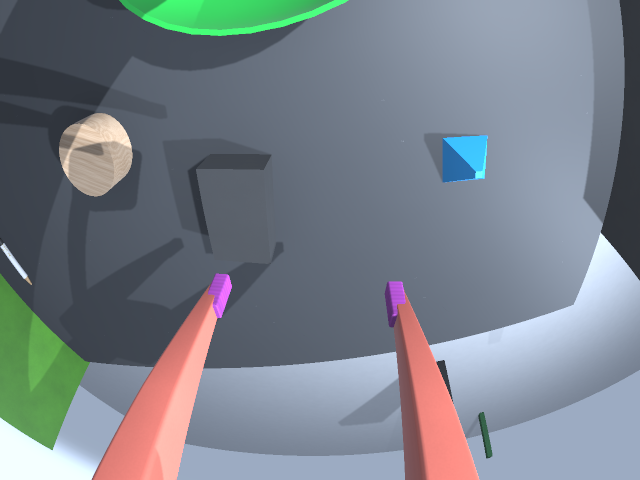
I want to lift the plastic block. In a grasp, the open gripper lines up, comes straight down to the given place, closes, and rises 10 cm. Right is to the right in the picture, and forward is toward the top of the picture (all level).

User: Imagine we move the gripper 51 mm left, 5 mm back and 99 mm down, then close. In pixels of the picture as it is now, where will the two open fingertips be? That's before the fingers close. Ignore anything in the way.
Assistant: (206, 190) and (297, 191)

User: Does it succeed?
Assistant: Yes

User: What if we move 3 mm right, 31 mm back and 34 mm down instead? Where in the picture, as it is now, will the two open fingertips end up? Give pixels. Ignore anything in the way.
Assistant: (259, 277) and (377, 281)

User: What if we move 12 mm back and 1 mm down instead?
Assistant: (235, 296) and (381, 303)
